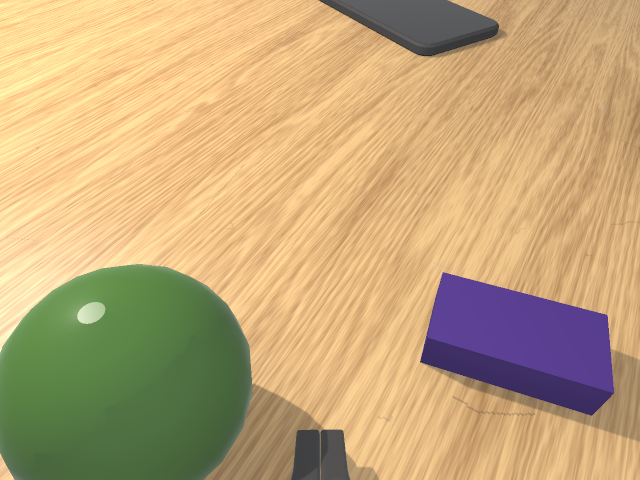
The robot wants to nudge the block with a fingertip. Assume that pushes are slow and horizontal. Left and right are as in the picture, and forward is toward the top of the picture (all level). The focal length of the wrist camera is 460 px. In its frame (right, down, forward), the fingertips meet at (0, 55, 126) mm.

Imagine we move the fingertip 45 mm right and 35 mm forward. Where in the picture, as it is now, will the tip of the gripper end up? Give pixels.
(456, 331)

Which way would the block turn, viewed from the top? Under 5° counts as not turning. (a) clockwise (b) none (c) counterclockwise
a
